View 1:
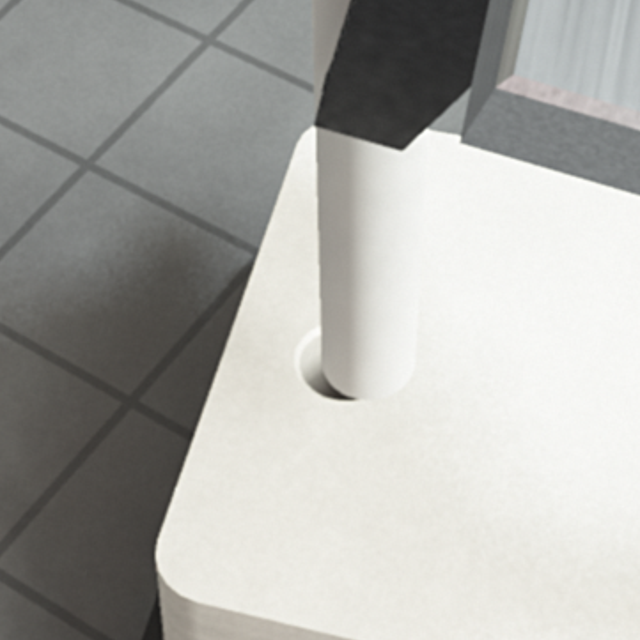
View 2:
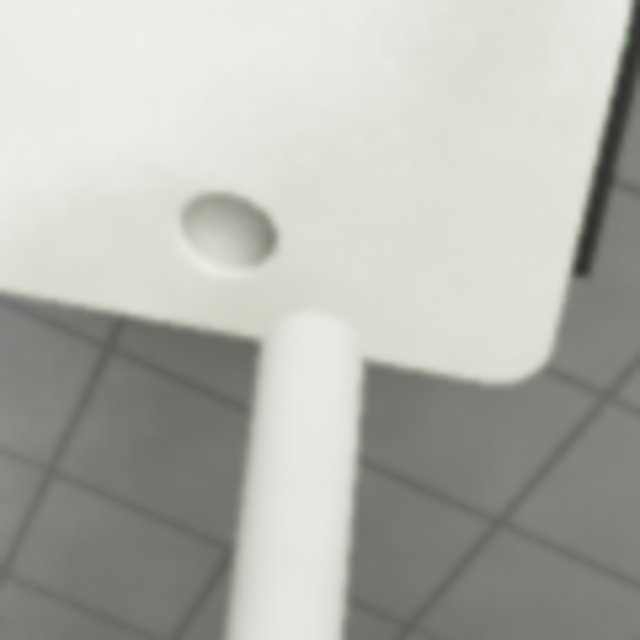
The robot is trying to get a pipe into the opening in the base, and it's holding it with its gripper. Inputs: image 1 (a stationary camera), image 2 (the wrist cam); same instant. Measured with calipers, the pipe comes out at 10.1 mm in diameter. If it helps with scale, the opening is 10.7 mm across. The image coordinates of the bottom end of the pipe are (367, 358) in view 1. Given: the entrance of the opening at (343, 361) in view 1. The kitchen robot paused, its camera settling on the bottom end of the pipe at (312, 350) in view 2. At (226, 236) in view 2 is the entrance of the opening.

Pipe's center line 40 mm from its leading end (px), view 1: (371, 149)
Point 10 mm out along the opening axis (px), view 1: (345, 310)
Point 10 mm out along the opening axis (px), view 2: (204, 299)
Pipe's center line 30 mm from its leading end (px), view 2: (288, 588)
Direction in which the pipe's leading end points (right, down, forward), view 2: [0.10, -0.82, 0.57]
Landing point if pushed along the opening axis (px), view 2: (352, 218)
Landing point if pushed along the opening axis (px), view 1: (363, 460)

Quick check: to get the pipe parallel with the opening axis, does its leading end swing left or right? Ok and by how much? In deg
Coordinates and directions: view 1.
Left, 1°

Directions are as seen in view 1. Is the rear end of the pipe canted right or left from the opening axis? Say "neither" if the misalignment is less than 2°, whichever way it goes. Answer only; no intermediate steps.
neither

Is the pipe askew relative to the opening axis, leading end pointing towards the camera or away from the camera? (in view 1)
Away

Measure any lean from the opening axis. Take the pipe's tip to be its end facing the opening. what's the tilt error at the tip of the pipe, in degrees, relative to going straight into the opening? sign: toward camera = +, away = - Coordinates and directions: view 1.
-8°

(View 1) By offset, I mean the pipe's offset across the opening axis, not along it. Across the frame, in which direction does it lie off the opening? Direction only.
right

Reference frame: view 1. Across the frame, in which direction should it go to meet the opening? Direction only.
left

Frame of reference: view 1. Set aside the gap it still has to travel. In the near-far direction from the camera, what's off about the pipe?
It's too near the camera.

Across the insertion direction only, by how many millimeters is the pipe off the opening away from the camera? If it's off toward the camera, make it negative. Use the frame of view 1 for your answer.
-14 mm

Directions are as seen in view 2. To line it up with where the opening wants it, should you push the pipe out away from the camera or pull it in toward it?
Push out
